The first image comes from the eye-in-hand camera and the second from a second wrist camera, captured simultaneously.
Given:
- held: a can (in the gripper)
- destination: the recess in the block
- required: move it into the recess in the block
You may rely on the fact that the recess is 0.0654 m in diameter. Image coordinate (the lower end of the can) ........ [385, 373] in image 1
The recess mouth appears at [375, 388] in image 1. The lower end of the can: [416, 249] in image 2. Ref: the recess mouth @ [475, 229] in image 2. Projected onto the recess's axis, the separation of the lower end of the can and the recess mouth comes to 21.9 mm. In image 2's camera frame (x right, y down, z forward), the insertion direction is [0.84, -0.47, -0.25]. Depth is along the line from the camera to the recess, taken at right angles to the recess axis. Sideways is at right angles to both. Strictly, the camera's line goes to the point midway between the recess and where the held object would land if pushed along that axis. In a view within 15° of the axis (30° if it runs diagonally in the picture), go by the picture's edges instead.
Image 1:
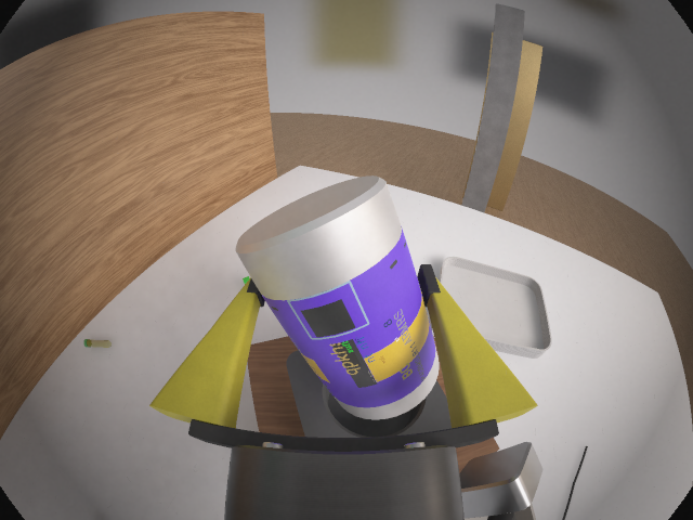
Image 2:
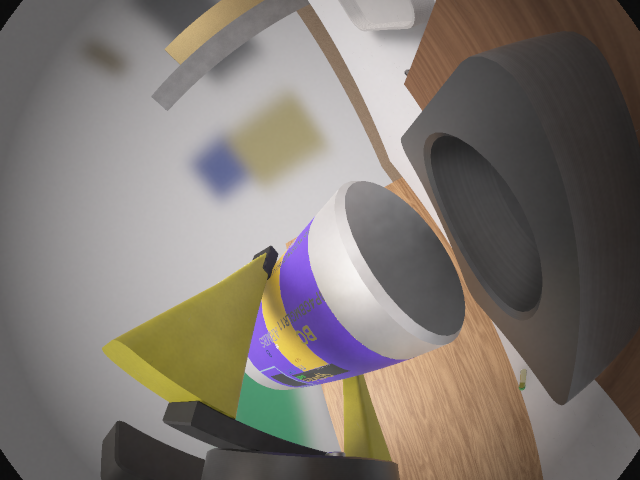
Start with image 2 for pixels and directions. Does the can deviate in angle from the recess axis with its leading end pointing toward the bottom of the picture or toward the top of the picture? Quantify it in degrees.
7° up

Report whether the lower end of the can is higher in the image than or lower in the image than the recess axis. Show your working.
Leading end at [416, 249], recess at [475, 229]
Gap along the axis ≈ 21.9 mm
Pushed straight in, it lands at [470, 218]
Its miss has a component of 12.4 px toward the top of the picture
Scale that way ≈ 2.95 px/mm
Offset = 12.4 / 2.95 = 4.2 mm
Final answer: higher

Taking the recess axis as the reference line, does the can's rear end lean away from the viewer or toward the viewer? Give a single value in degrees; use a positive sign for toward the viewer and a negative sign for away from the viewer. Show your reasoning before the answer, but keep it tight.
If it were straight, the can would be seen about 85° from end-on
It's seen about 112° from end-on
Its rear end leans 112 - 85 = 27° away from the viewer, so its leading end points toward the viewer
Final answer: -27
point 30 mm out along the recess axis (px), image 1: [381, 371]
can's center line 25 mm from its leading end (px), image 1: [372, 346]
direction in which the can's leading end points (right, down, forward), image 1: [0.37, 0.84, 0.40]
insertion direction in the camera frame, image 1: [-0.01, 0.74, 0.67]
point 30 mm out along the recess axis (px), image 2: [400, 271]
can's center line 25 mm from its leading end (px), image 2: [366, 284]
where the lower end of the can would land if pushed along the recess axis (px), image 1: [380, 385]

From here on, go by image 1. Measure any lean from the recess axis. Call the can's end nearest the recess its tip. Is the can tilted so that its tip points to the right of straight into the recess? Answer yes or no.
yes

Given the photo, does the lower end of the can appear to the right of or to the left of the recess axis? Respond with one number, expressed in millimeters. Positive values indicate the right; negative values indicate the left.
2.6

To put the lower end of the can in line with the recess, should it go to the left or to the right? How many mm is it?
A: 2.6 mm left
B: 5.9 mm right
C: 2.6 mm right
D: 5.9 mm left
A

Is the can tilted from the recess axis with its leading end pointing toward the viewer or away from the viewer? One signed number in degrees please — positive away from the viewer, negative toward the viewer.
-7

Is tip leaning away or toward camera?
toward
